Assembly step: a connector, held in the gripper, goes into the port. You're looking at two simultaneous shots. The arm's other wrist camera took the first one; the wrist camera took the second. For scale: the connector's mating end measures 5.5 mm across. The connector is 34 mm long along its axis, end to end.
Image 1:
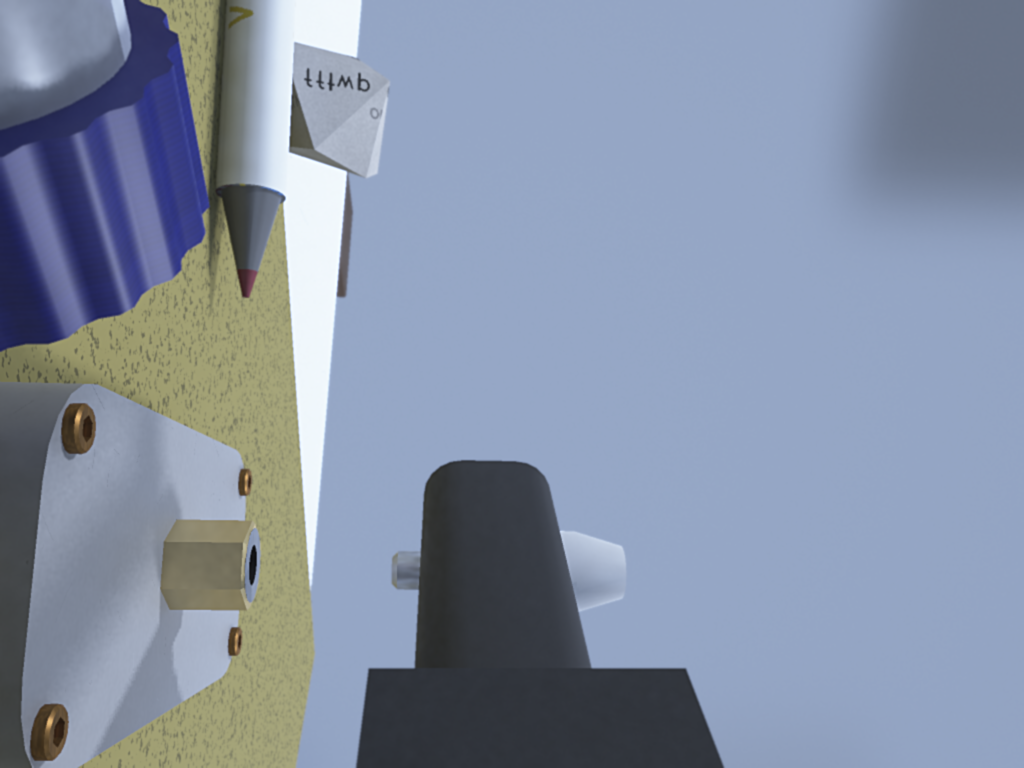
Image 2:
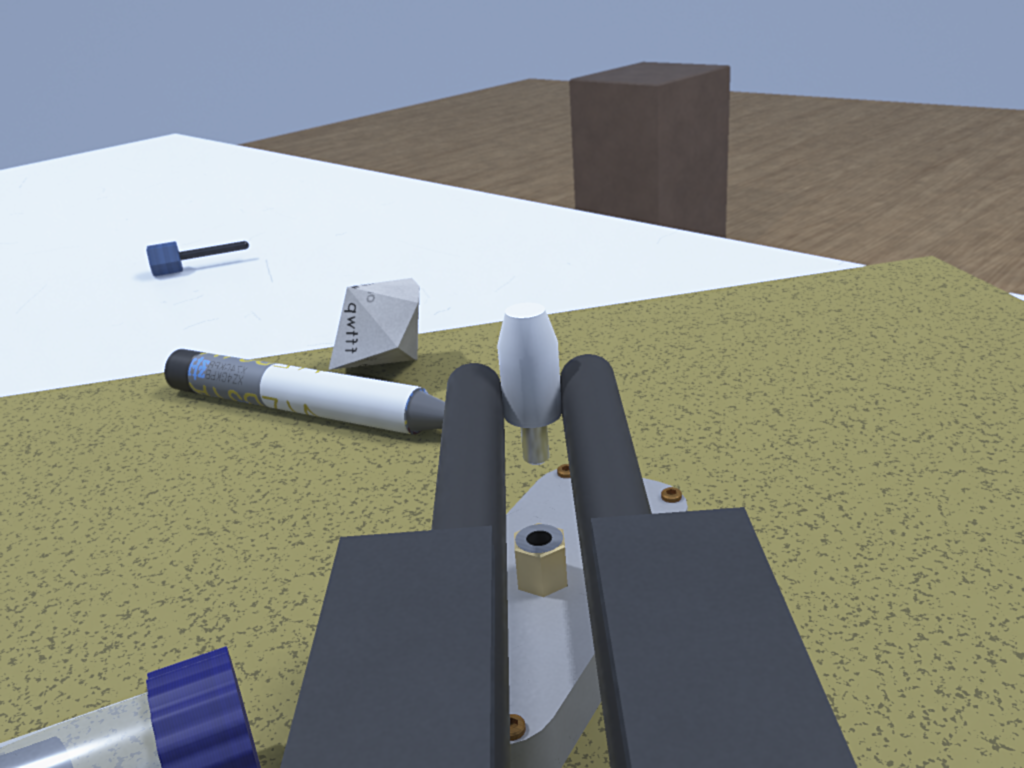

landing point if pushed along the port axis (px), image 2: (542, 537)

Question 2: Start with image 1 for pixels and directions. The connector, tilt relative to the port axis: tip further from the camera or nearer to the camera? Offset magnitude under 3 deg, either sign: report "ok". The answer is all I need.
ok
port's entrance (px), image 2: (539, 538)
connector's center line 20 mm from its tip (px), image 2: (529, 373)
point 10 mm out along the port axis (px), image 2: (536, 500)
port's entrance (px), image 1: (252, 565)

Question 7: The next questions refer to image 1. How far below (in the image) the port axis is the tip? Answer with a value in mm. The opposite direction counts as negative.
0.5

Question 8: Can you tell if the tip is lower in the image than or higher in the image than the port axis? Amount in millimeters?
0.5 mm lower
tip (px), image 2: (536, 460)
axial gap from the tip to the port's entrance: 19.7 mm
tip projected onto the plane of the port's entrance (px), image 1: (253, 568)
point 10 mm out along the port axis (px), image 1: (323, 565)
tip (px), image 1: (392, 570)
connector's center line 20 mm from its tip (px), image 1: (529, 571)
